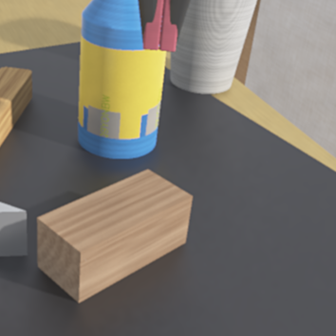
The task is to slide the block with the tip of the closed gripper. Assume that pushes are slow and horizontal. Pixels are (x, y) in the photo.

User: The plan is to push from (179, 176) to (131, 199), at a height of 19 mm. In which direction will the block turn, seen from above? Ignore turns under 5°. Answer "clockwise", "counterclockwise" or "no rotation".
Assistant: counterclockwise
